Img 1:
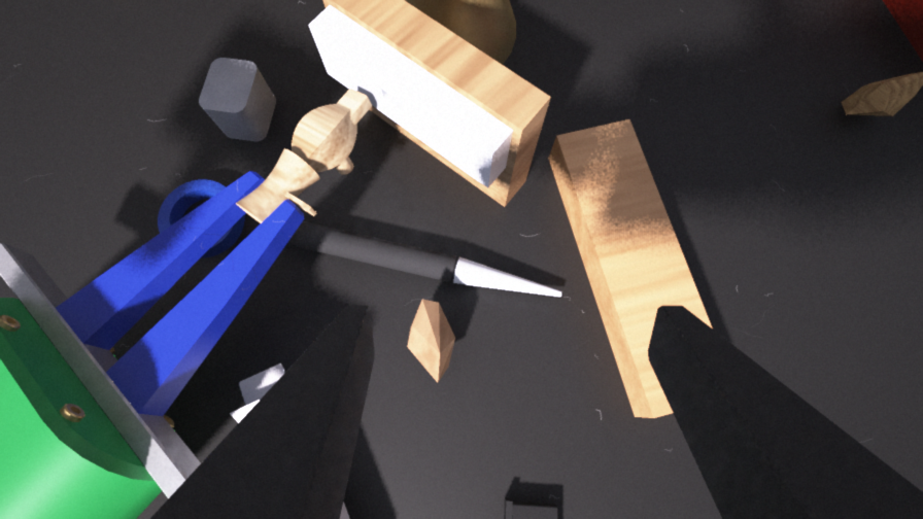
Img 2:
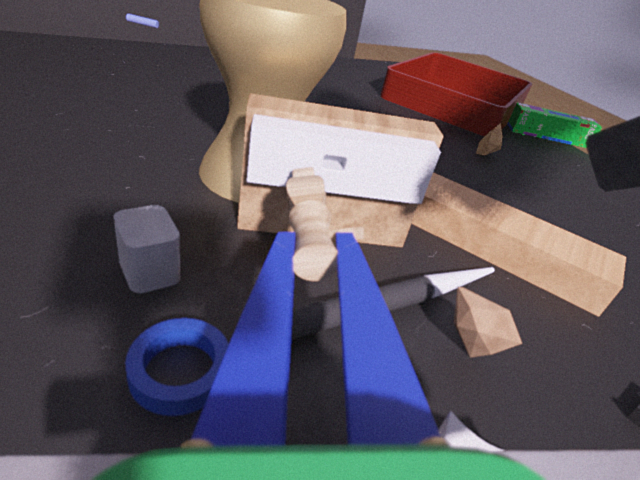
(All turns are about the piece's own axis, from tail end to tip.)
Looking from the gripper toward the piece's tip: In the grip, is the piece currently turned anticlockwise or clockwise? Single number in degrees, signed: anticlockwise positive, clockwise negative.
5

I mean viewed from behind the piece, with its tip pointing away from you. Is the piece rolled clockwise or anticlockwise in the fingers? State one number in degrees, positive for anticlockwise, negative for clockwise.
5
